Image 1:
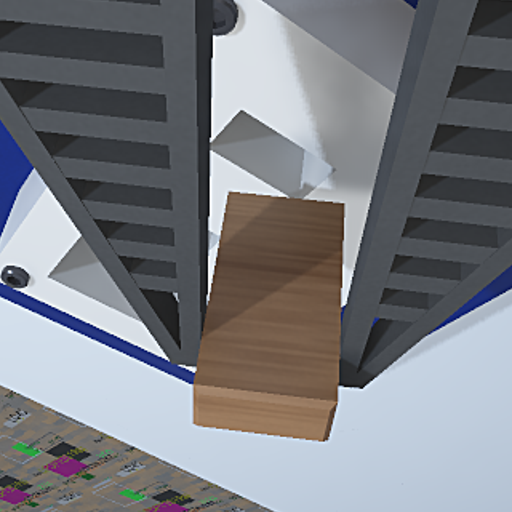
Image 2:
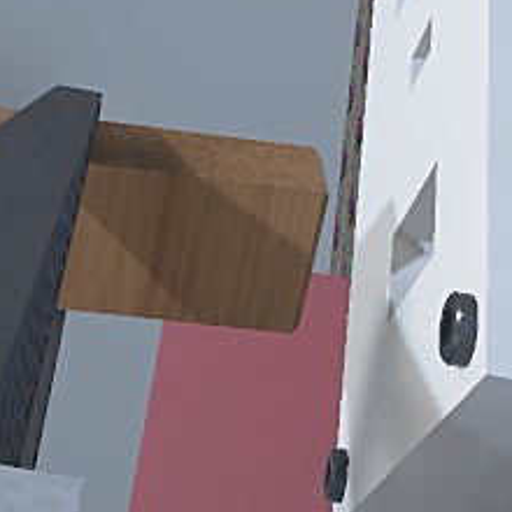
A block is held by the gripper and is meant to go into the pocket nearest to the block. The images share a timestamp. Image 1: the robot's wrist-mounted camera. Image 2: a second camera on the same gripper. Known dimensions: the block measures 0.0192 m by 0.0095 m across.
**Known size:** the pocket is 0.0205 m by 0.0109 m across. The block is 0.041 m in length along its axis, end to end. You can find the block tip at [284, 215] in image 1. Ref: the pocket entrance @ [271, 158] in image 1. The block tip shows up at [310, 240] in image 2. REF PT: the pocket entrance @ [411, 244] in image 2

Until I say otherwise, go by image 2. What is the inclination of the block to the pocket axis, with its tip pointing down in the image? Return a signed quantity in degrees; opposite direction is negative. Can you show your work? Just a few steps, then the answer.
Tip at [310, 240]
20 mm back along its center line: [139, 220]
If it were straight, that would be at [141, 209]
The difference has a component of 10.9 px down in the image
At about 8.94 px/mm, that's 10.9 / 8.94 = 1.2 mm
Its rear end leans asin(1.2 / 20) = 3° that way, so its tip points up in the image
Final answer: -3
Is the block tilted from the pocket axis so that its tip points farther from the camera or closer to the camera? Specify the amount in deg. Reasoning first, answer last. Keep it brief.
If it were straight, the block would be seen about 83° from end-on
It's seen about 79° from end-on
Its rear end leans 83 - 79 = 4° closer to the camera, so its tip points farther from the camera
Final answer: Farther, 4 degrees
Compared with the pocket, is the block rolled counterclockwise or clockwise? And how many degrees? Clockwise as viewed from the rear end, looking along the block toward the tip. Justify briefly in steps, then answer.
Across its tip, its midline runs from [296, 302] to [325, 176]
Matched to the pocket, that would run from [295, 268] to [327, 209]
So it's rolled about 32° counterclockwise
Final answer: Counterclockwise, 32 degrees
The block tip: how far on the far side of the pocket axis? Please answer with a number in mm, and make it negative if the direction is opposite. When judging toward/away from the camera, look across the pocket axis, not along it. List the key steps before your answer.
Image 2: tip at [310, 240], pocket at [411, 244]
Image 1: tip at [284, 215], pocket at [271, 158]
Let g be the gap along the axis, d the offset away from image 2's camera, and s the offset downward in image 2
s ≈ 1.6 mm
In image 2 it looks 11.5 mm out along the axis: 0.98 g + 0.21 d = 11.5
In image 1 it looks 3.5 mm across the axis (right is positive): 0.58 d + 0.82 s = 3.5
Solving: g = 10.9 mm, d = 3.8 mm
Final answer: 3.8
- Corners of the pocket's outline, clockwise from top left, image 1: [241, 109], [336, 169], [298, 202], [206, 147]
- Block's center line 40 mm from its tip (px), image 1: [262, 410]
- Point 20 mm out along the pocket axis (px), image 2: [239, 212]
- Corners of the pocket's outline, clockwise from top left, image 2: [437, 161], [433, 254], [387, 321], [392, 236]
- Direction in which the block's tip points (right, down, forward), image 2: [0.98, 0.14, 0.12]
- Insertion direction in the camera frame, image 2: [0.98, 0.19, 0.04]
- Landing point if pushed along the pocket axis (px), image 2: [402, 257]
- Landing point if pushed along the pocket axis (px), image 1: [289, 170]
